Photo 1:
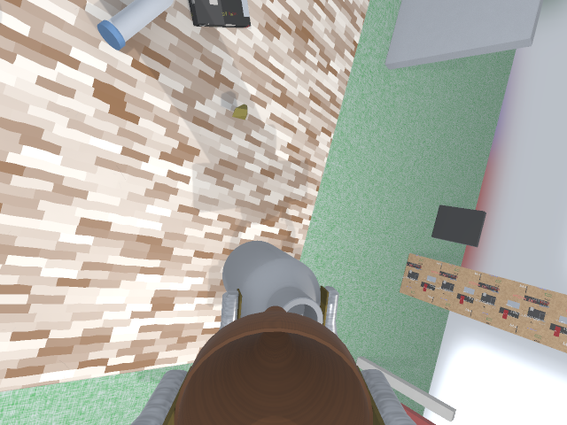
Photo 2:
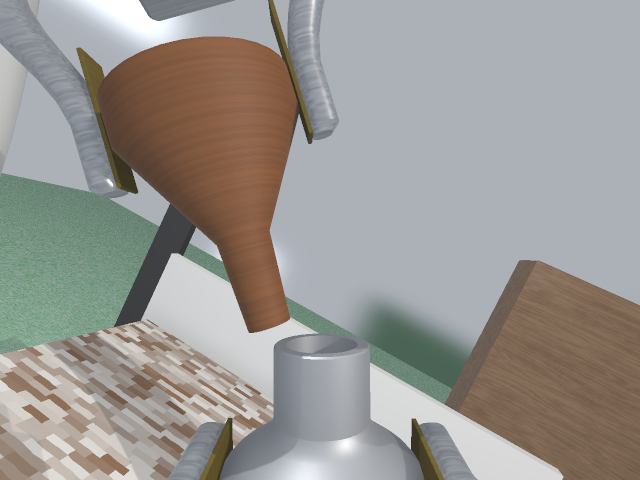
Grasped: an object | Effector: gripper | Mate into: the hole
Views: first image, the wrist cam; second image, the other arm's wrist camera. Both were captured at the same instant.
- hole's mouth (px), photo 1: x=300, y=322
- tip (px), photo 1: x=275, y=318
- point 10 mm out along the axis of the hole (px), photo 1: x=309, y=332
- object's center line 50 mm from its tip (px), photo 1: x=274, y=395
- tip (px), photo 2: x=269, y=324
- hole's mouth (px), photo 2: x=321, y=343
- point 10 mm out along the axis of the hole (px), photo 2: x=321, y=301
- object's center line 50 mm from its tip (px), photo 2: x=212, y=134
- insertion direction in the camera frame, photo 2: [0.00, 1.00, -0.04]
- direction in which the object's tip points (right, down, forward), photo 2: [0.29, 0.96, -0.02]
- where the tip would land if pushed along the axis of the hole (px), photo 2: x=269, y=339
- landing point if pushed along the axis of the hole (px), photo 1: x=272, y=315
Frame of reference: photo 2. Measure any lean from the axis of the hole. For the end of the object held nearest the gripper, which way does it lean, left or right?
left
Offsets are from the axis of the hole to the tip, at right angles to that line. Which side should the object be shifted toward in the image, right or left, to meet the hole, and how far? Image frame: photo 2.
Right, 12.7 mm
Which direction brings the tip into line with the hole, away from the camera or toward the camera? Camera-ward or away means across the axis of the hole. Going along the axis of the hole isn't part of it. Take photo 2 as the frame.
toward
